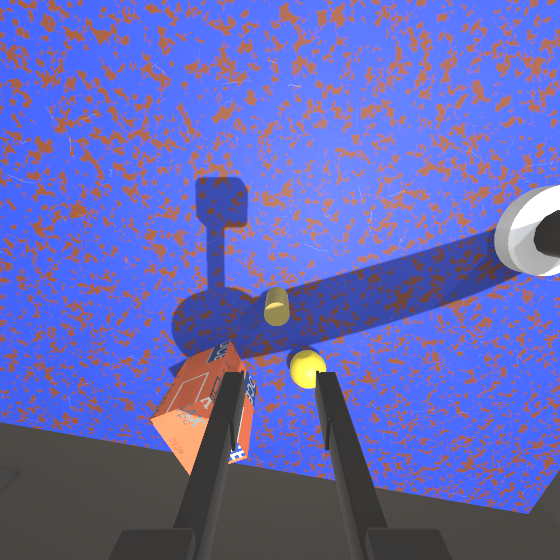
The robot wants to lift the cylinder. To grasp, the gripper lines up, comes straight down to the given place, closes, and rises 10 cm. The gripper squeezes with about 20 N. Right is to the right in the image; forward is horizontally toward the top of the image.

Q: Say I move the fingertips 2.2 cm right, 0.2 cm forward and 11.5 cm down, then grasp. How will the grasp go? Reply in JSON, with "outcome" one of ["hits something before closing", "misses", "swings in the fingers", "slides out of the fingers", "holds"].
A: {"outcome": "hits something before closing"}

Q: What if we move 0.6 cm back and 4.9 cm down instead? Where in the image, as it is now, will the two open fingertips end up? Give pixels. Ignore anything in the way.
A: (253, 348) and (306, 348)

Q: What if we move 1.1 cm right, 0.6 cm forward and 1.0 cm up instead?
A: (261, 387) and (338, 386)

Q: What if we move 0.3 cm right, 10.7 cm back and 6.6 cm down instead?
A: (260, 432) and (304, 432)

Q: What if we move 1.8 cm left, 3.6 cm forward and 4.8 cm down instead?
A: (226, 299) and (283, 299)
